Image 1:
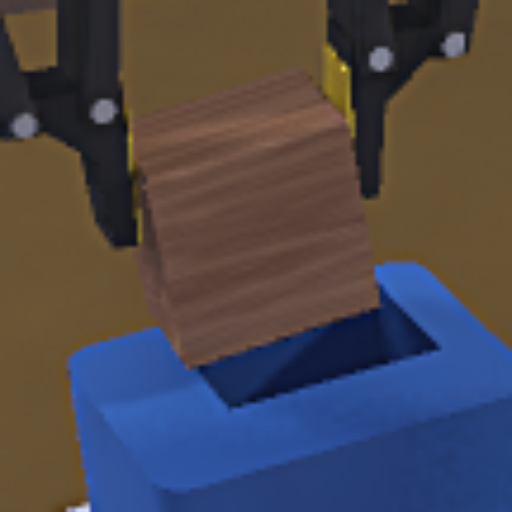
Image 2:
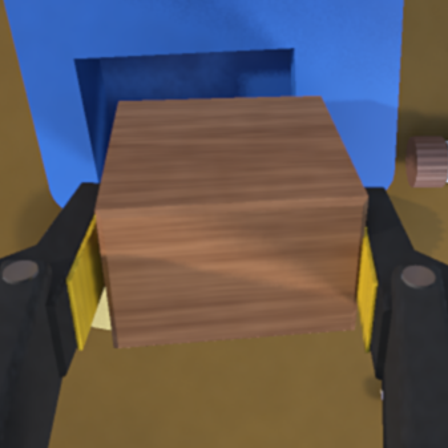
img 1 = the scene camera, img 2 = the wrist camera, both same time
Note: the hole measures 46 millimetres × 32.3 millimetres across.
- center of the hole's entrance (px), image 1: (305, 343)
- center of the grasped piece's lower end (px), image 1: (263, 311)
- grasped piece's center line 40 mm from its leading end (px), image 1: (226, 131)
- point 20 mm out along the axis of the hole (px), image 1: (296, 255)
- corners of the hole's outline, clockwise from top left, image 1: (171, 338), (376, 281), (442, 348), (229, 409)
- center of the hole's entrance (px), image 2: (192, 123)
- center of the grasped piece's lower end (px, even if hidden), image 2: (223, 155)
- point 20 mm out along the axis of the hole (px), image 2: (184, 167)
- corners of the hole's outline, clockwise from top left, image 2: (73, 58), (294, 48), (298, 180), (100, 191)
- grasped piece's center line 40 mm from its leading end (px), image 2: (235, 270)
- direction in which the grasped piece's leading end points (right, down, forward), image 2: [-0.14, -0.48, 0.87]
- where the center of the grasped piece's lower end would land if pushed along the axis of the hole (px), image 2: (224, 140)
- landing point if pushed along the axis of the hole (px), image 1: (266, 342)

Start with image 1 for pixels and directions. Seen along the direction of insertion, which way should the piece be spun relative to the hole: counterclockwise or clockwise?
It should be spun counterclockwise.

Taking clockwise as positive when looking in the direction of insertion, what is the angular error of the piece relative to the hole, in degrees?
3°

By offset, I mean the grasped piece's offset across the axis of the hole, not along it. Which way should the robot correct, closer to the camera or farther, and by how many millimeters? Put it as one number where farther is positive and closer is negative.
-2.1 mm

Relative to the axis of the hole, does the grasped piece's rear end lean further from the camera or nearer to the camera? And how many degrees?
nearer, 1 deg

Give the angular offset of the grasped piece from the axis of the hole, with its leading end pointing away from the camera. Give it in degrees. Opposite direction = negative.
+1

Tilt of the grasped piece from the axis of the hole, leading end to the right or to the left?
right

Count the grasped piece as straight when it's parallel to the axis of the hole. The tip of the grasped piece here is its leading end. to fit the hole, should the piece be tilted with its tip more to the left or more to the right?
left

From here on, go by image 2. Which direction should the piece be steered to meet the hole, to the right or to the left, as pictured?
It should be steered to the left.

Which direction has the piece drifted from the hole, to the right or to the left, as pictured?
It has drifted to the right.
